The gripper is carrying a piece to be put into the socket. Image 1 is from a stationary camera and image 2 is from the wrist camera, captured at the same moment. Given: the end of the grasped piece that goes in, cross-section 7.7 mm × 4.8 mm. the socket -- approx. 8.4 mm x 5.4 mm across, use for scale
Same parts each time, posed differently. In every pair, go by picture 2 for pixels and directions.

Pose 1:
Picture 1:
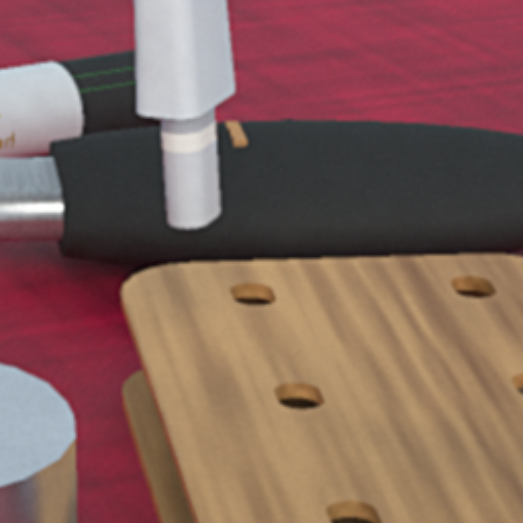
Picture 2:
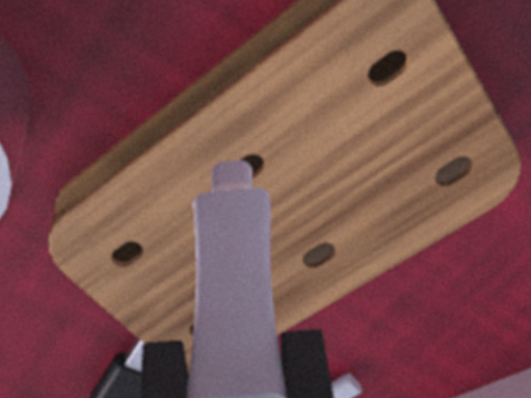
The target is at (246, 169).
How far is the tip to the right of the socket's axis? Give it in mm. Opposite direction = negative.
-3.1
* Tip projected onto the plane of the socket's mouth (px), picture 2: (227, 118)

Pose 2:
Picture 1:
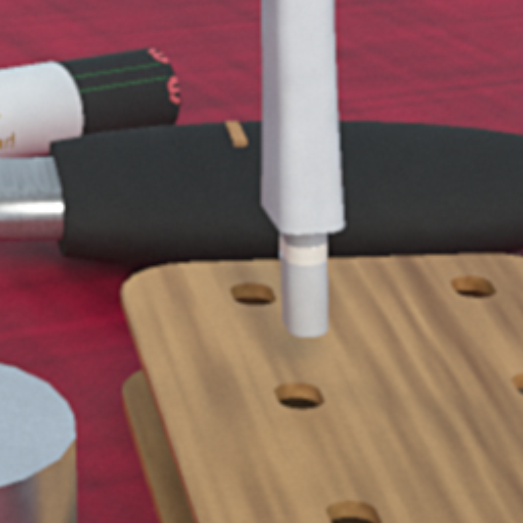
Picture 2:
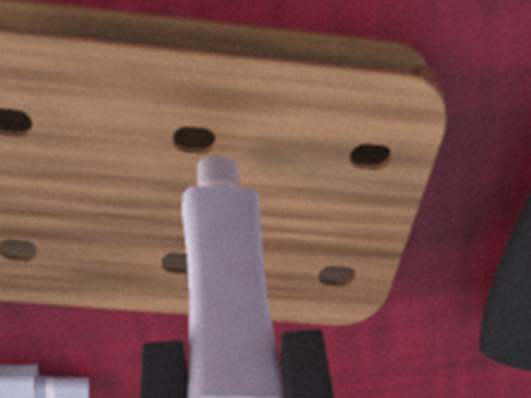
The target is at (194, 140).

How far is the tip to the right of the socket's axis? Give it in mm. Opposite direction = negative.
4.2
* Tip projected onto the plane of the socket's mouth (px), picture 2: (216, 149)

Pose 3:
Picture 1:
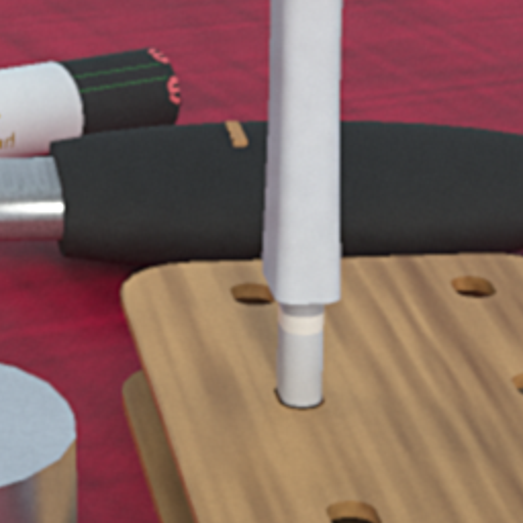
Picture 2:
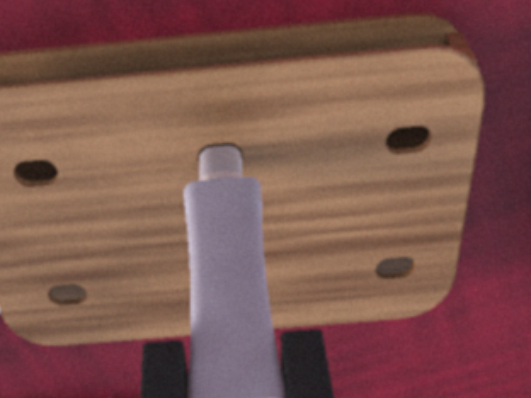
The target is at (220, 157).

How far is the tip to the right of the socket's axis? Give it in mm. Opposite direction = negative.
0.0
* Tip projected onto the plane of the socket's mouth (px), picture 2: (220, 157)

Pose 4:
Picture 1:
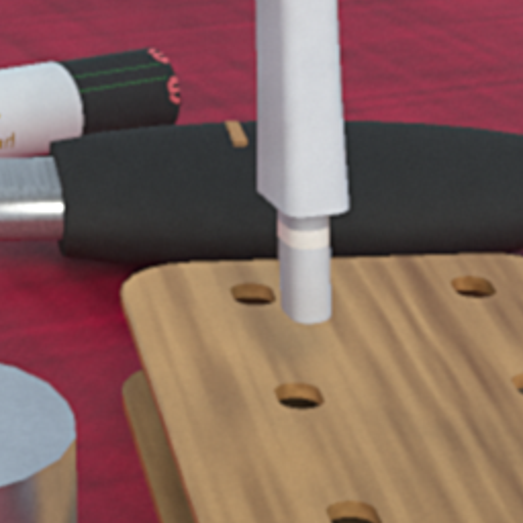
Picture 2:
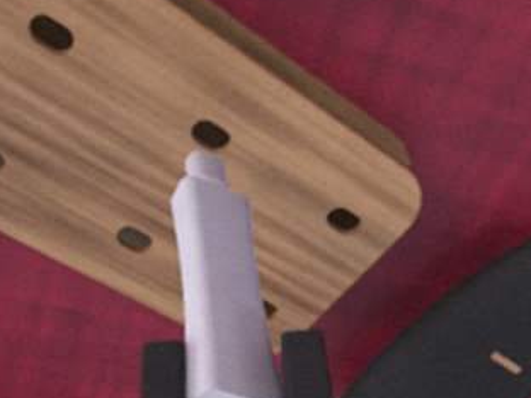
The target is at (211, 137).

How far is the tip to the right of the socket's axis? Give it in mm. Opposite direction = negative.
-1.3
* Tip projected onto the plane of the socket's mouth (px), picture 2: (204, 135)

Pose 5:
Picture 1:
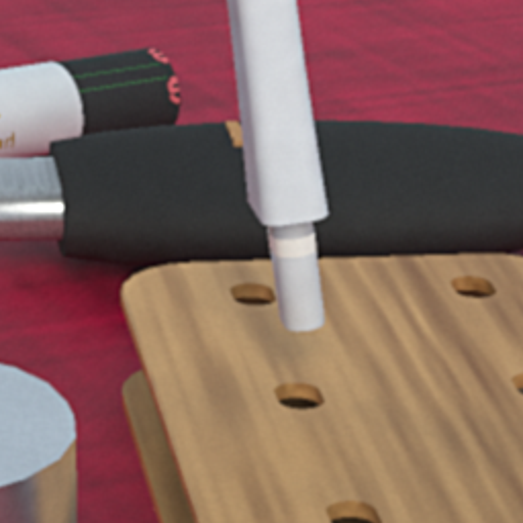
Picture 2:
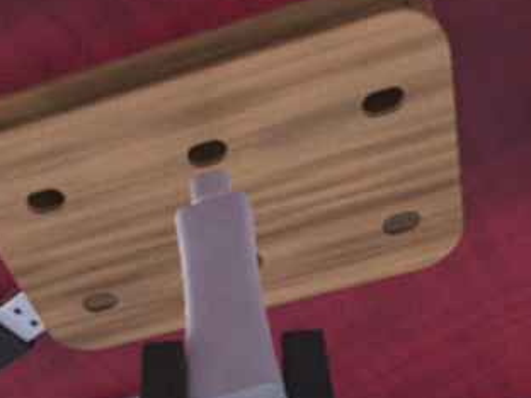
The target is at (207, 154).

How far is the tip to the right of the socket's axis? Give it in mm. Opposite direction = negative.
0.1
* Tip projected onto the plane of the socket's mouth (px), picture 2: (208, 155)

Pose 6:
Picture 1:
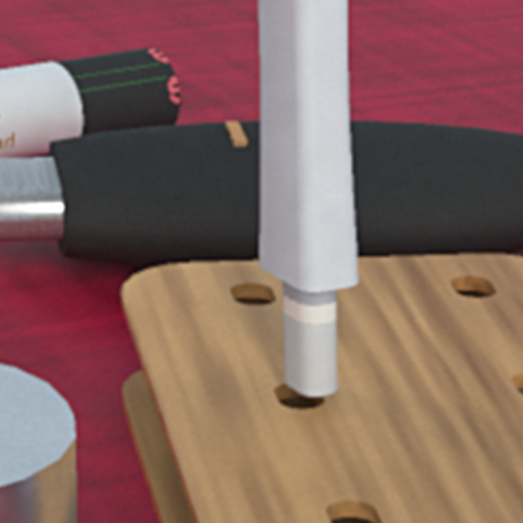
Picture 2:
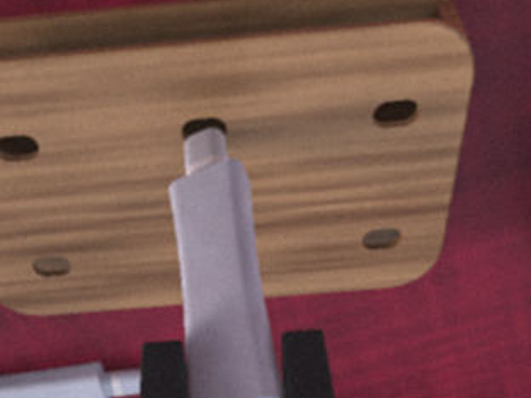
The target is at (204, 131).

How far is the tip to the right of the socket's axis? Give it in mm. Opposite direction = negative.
-0.1
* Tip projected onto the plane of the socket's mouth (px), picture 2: (204, 138)
